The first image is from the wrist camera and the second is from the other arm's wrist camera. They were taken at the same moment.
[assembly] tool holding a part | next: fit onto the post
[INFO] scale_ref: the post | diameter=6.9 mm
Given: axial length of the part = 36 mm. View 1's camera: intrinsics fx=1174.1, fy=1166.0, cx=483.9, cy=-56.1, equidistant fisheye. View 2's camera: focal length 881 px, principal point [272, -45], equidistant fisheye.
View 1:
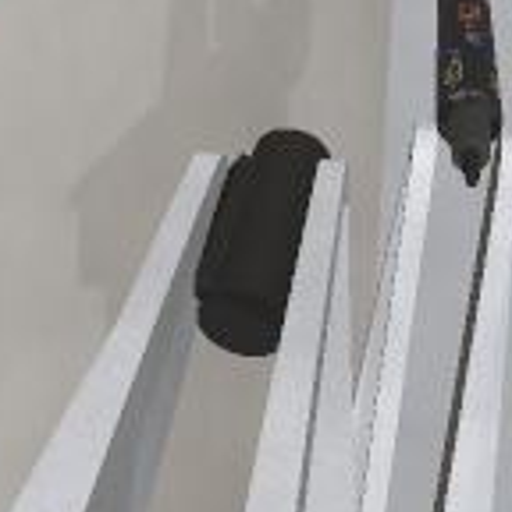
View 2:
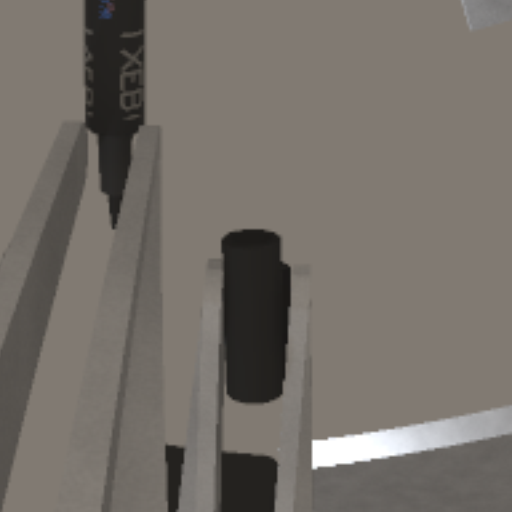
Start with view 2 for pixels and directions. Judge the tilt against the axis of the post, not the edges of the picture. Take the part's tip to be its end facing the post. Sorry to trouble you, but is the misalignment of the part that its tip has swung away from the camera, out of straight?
Yes
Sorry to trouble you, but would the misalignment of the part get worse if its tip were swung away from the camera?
Yes
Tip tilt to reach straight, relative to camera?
11° toward the camera.
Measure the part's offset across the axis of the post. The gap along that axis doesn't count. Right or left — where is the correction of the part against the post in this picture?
Left
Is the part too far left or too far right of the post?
right
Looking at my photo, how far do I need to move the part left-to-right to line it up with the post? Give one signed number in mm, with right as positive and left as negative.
-27.2 mm
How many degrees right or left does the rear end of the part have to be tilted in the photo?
3° left.
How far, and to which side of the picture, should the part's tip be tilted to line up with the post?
3° to the right
